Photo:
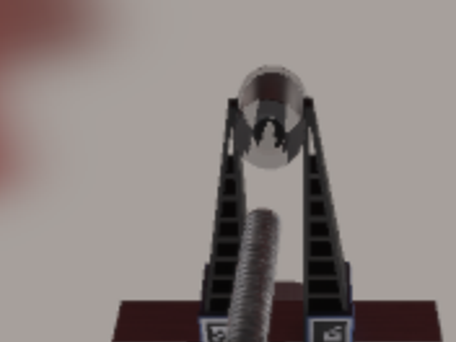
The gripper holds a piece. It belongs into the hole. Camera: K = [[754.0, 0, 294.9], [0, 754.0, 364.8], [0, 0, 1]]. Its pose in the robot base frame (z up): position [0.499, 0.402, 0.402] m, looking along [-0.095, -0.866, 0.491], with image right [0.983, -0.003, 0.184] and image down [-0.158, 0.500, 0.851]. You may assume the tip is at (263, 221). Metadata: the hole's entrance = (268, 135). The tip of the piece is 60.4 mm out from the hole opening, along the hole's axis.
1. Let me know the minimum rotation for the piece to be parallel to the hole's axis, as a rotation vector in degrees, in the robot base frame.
[-19, 0, -8]
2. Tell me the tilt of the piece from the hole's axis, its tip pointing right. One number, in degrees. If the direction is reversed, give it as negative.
2
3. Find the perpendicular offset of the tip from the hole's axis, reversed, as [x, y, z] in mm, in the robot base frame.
[-0.7, 0.1, -1.9]
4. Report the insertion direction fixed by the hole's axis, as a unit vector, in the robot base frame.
[0.01, -1.00, -0.04]
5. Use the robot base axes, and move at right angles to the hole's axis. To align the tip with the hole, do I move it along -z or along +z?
-z
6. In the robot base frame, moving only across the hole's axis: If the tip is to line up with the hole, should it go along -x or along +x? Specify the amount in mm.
-x, 0.7 mm
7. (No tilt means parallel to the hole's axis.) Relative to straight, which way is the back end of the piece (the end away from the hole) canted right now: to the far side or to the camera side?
Far side
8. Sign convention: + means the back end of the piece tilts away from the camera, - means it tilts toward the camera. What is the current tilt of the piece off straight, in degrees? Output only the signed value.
+20
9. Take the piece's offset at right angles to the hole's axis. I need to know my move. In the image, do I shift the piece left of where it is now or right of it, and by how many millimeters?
Left of it, 1.3 mm
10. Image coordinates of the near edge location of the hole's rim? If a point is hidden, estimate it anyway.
(270, 119)
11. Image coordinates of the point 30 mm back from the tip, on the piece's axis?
(247, 327)
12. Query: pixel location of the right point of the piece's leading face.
(281, 224)
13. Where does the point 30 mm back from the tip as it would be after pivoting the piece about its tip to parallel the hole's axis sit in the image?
(257, 283)
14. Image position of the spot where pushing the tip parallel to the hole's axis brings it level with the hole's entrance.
(272, 141)
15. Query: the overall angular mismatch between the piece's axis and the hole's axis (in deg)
20°
